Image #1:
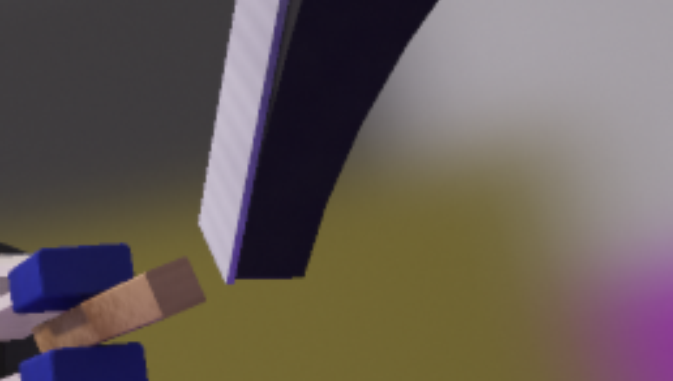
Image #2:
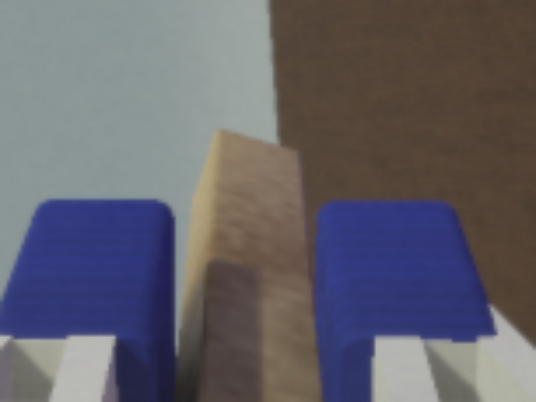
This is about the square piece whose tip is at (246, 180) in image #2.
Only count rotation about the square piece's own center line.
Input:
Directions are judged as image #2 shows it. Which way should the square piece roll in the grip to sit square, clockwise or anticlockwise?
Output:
anticlockwise
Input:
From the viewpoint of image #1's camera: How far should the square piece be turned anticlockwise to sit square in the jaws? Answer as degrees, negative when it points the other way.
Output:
-17
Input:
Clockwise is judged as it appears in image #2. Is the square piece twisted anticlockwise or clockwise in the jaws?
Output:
clockwise
